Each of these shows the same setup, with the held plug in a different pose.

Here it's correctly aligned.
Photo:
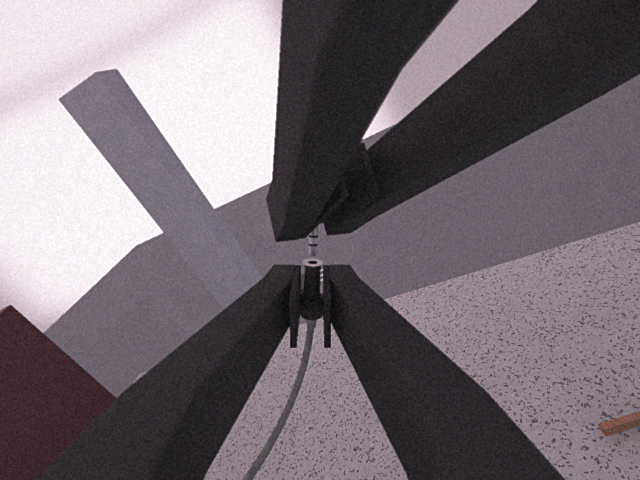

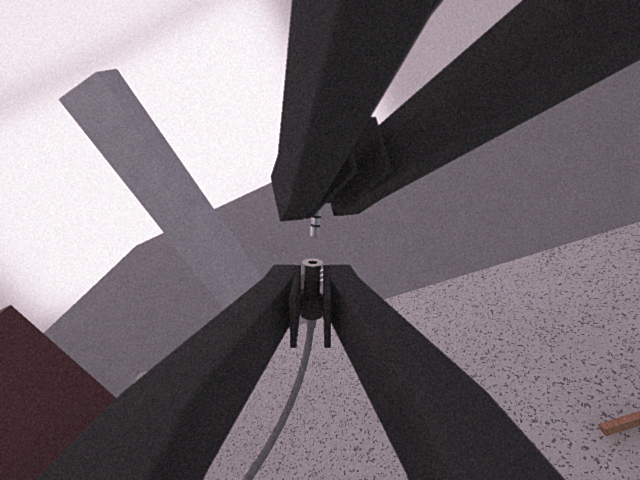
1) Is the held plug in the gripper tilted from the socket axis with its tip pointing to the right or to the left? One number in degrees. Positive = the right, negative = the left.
-5
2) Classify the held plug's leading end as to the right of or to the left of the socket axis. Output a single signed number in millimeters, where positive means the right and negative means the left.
0
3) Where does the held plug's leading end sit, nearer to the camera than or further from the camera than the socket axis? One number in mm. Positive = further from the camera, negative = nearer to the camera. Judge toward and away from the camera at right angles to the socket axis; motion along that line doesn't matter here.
-3
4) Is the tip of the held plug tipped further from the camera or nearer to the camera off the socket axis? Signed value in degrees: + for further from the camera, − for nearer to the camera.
-2
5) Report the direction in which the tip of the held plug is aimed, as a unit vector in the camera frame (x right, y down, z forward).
[-0.11, 0.96, 0.27]
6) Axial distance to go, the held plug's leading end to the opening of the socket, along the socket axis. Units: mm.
12 mm

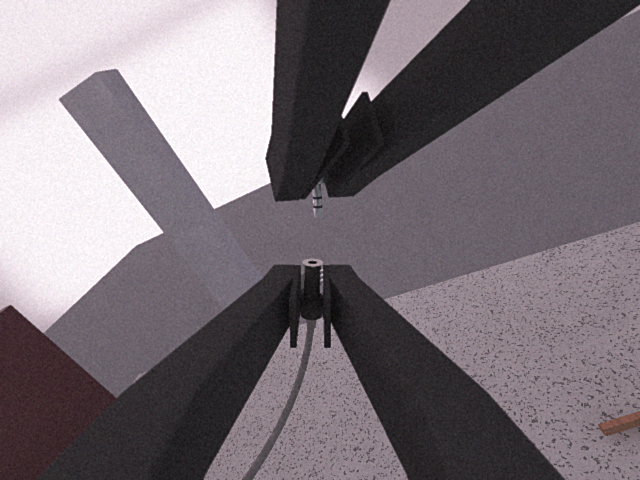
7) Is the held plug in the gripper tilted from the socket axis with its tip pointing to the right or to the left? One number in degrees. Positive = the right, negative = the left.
+5
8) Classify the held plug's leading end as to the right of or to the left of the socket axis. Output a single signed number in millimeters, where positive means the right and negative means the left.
+2
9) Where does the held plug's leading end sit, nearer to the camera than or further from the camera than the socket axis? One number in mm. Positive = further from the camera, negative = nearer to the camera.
+1
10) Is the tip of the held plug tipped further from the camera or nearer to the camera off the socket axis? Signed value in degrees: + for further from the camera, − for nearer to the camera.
0
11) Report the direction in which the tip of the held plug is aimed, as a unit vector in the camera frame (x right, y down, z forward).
[0.06, 0.95, 0.32]
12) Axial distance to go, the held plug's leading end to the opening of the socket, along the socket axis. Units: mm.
18 mm

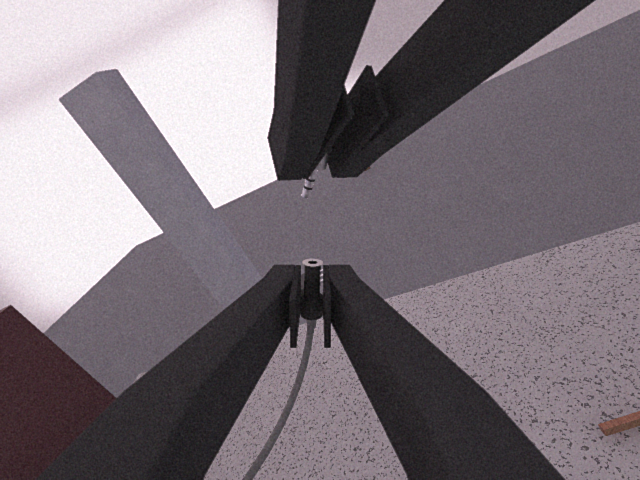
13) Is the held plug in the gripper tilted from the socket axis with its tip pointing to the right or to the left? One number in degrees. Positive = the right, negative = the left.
-13
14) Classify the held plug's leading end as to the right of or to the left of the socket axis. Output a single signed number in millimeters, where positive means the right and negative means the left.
-3
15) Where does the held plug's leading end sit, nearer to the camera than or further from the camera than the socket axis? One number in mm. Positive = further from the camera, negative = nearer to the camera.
+6
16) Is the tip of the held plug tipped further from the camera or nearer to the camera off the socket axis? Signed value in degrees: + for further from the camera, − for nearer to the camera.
+15
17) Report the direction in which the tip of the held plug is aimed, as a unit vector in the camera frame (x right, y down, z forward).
[-0.26, 0.80, 0.53]
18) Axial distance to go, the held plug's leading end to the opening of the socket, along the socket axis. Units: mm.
25 mm

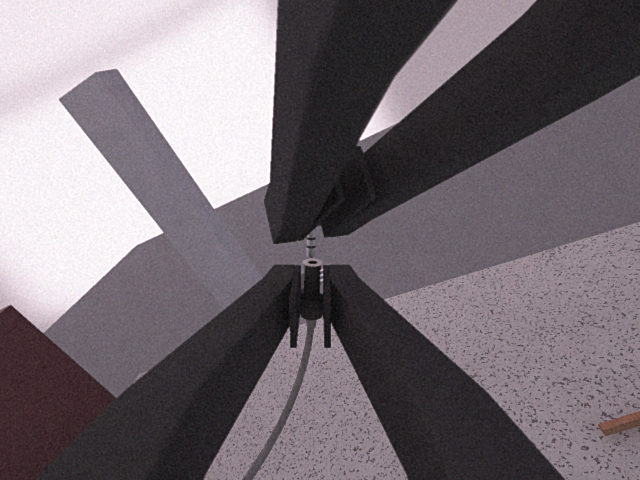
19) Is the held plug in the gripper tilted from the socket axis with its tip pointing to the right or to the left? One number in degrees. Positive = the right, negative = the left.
0
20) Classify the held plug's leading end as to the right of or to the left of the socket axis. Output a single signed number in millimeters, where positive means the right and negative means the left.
-1
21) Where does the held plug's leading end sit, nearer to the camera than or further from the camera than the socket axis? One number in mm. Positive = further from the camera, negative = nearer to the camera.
+1
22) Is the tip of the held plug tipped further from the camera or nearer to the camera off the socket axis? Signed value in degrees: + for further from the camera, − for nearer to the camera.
0
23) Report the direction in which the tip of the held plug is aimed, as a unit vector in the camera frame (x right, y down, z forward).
[-0.02, 0.95, 0.32]
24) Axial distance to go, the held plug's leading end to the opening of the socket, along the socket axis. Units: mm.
2 mm

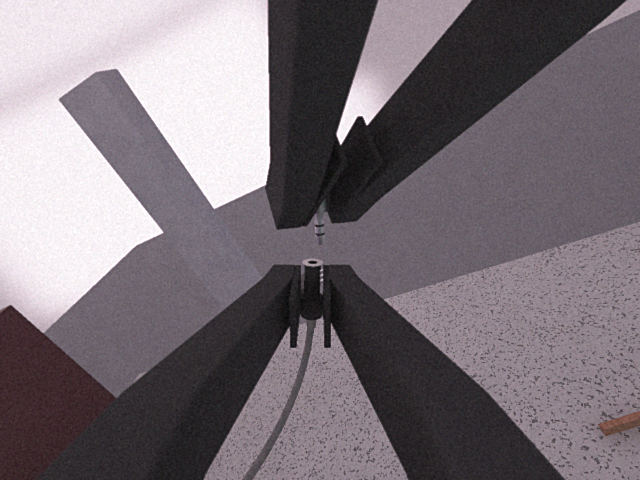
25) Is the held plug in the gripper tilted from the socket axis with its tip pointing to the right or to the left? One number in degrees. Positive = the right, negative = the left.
+6
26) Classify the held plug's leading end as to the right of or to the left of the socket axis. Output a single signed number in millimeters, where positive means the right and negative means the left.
+3
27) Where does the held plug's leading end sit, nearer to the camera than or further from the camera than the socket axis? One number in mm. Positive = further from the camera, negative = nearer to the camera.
-1
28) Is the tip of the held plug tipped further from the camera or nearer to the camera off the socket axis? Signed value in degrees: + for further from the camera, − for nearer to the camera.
+3
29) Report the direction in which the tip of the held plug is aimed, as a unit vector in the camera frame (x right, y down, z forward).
[0.07, 0.93, 0.36]
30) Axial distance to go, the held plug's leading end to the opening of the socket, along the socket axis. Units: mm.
8 mm

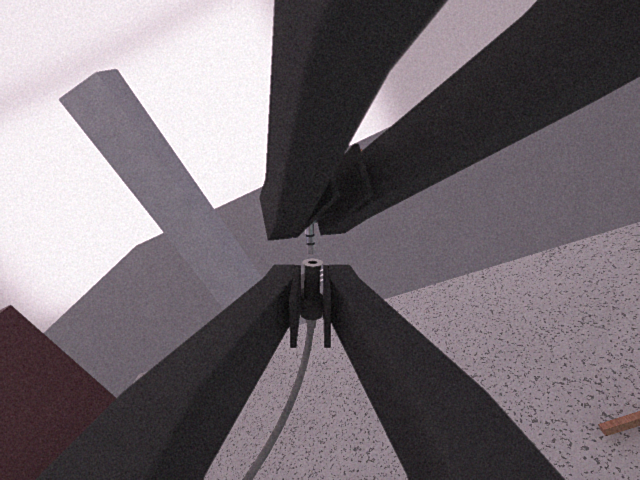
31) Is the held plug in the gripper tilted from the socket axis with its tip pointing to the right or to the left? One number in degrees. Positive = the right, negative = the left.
+4
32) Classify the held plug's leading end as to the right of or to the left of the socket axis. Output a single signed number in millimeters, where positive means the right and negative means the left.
-1
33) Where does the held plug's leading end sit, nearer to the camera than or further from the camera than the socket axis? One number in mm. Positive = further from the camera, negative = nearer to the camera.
+2
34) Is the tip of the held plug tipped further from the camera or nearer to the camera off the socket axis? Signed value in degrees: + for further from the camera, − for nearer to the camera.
+2
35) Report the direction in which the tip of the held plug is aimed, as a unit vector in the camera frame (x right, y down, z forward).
[0.05, 0.94, 0.35]
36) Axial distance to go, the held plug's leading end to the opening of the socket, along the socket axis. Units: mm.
3 mm

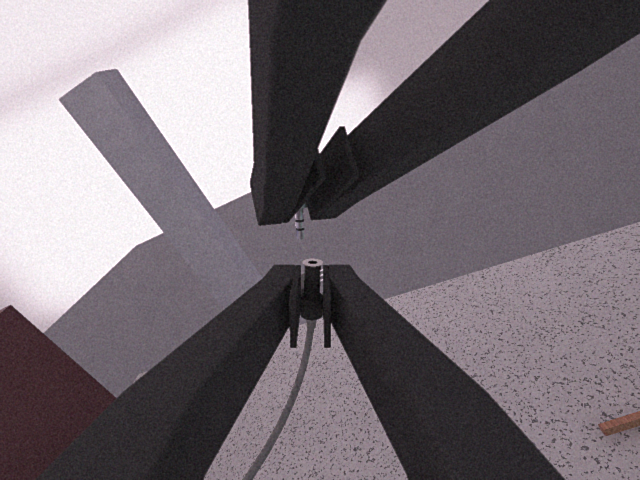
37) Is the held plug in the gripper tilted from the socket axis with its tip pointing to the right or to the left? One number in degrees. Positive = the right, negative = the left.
+4
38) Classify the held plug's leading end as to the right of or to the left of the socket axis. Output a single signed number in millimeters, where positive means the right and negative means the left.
-5
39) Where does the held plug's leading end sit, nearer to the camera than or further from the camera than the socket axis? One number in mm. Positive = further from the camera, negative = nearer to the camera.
+4
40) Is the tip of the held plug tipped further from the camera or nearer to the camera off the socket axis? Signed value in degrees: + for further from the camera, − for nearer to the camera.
+2
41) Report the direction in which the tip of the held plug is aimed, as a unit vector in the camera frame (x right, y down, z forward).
[0.04, 0.94, 0.35]
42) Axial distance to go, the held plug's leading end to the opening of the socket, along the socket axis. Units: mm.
9 mm
